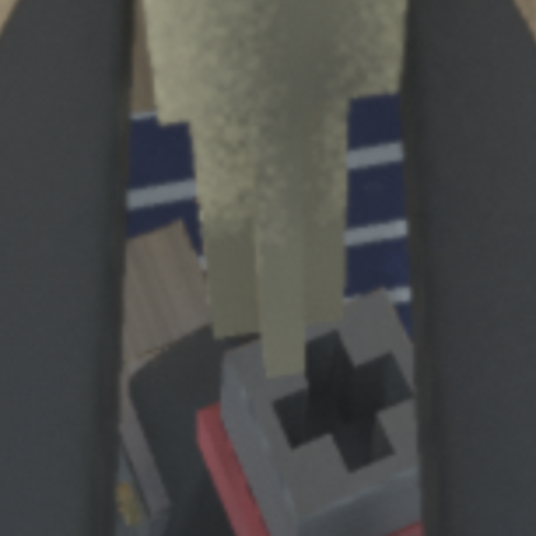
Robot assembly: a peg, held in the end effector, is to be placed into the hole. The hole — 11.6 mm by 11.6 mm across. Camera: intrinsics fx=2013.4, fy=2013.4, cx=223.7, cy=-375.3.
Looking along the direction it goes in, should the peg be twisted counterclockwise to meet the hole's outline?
Yes.
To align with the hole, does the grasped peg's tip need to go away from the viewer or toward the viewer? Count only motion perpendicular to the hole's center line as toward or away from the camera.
Away
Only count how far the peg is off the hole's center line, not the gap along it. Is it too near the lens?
Yes
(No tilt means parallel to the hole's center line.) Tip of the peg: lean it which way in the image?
Left
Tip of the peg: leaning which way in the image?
Right
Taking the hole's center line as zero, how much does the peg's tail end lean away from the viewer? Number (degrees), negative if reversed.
-1
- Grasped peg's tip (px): [275, 310]
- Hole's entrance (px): [342, 399]
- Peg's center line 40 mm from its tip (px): [265, 55]
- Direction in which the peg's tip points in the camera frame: [0.04, 0.66, 0.75]
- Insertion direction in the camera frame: [-0.02, 0.67, 0.74]
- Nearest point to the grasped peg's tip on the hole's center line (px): [359, 305]
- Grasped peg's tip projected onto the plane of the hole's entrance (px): [266, 404]
